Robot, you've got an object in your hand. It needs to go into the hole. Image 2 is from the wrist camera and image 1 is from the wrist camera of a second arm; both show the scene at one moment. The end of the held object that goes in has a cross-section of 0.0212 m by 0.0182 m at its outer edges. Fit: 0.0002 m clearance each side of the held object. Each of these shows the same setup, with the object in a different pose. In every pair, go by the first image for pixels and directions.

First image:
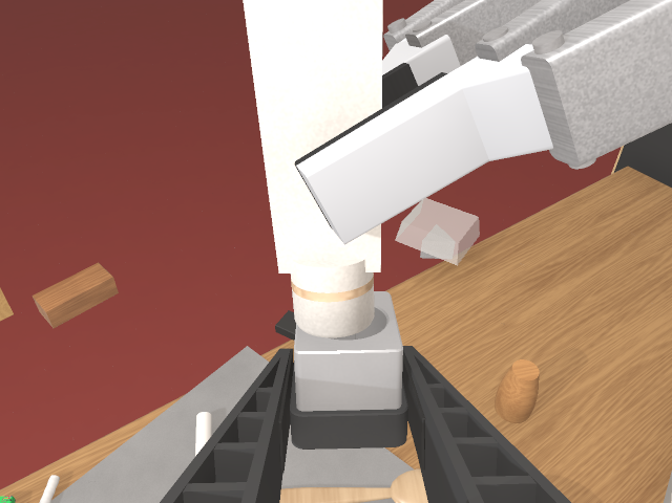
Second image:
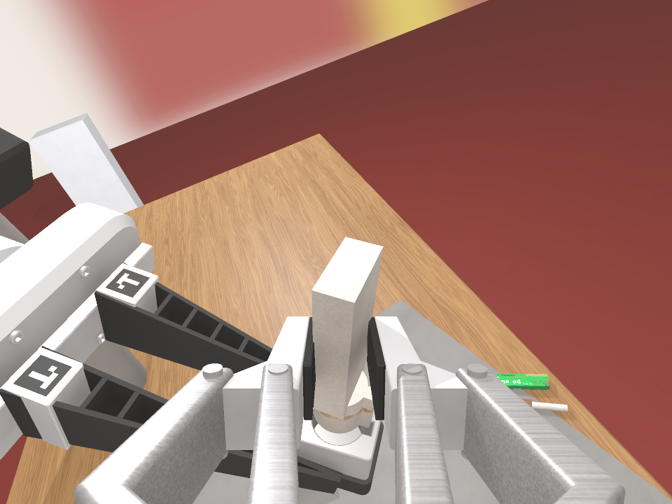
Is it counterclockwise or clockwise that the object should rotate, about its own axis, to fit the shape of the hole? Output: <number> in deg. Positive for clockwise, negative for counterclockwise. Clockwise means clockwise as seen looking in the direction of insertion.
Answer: -5

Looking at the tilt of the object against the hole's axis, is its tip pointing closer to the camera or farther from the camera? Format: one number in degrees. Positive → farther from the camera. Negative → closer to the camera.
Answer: 1

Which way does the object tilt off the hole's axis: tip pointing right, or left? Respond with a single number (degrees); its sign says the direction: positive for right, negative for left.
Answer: 2
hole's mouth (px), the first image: x=346, y=318
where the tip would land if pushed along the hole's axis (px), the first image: x=334, y=320

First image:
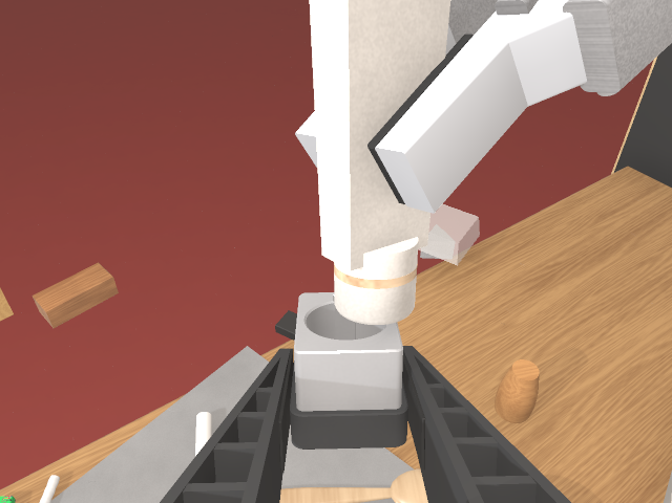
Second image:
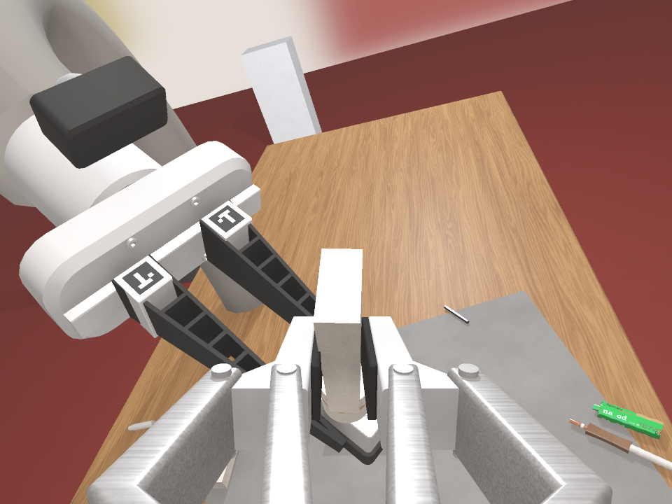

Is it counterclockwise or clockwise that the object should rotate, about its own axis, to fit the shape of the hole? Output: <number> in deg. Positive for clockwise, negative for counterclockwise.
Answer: 36

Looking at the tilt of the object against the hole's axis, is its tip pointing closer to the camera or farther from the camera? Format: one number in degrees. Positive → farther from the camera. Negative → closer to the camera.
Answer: 2

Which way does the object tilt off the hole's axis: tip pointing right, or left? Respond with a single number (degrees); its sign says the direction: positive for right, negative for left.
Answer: -1
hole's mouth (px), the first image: x=346, y=318
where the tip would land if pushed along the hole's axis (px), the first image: x=374, y=318
